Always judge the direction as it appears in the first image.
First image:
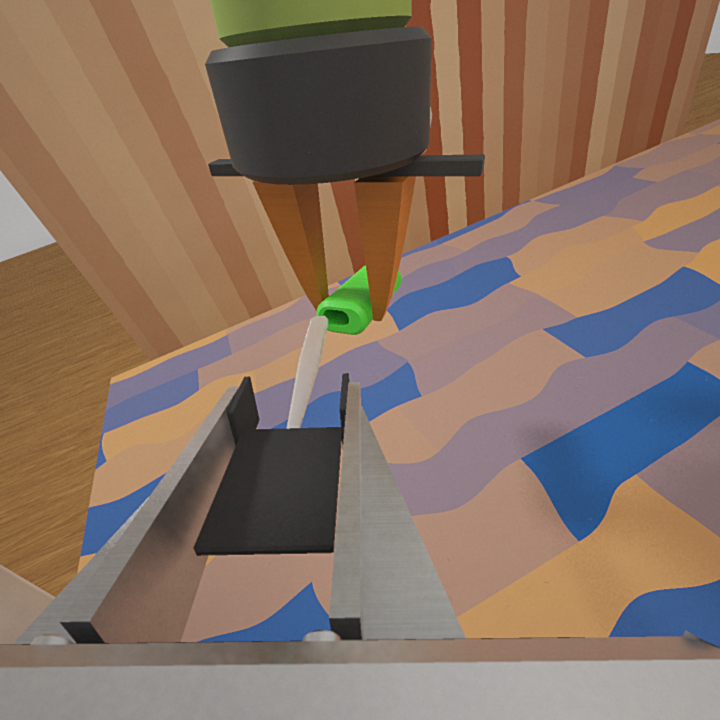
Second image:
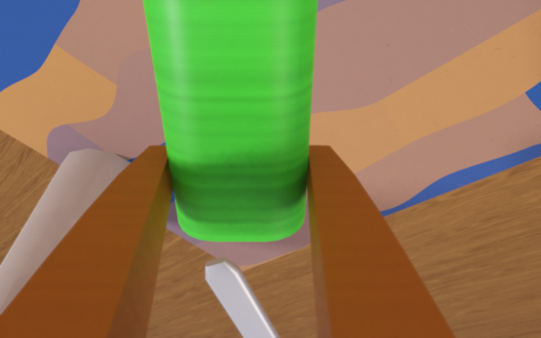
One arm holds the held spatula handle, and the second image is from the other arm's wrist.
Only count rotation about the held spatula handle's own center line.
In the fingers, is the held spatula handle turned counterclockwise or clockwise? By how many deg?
0.0°

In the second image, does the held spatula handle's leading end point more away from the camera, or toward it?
Toward

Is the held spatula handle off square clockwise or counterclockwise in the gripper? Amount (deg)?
0.0°
